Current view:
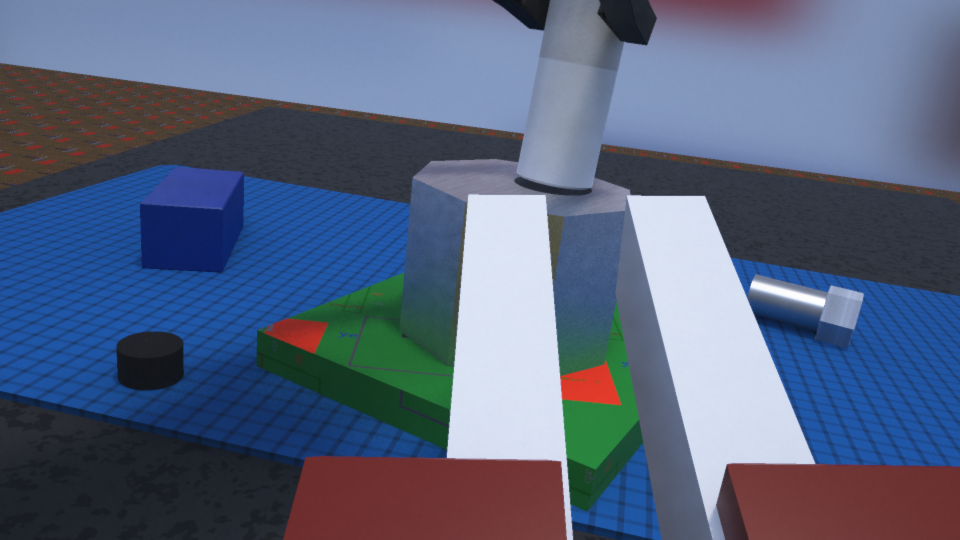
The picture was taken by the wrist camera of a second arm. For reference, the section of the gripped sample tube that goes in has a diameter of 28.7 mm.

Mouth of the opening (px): [553, 185]
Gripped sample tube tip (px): [553, 181]
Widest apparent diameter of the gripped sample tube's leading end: 69 px
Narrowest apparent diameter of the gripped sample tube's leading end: 9 px
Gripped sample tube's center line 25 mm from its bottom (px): [567, 114]
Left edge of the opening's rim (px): [514, 179]
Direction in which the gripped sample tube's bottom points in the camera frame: [-0.18, 0.95, 0.26]
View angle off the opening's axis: 77.7°
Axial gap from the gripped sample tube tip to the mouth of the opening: 1.4 mm
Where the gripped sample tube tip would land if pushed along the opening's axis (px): [553, 185]
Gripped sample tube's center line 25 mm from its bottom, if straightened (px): [563, 114]
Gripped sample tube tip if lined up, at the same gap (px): [553, 181]
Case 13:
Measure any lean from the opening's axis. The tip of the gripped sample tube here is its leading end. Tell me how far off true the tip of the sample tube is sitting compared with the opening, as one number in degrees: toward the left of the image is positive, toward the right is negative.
3.3°
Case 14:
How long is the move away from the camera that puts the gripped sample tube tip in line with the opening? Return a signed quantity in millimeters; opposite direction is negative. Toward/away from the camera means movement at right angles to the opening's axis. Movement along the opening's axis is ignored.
0.0
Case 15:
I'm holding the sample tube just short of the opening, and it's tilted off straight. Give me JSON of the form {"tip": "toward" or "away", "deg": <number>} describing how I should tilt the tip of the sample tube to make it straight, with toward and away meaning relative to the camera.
{"tip": "away", "deg": 4.5}
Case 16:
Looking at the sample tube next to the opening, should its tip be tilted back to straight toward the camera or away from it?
Its tip should be tilted back away from the camera.
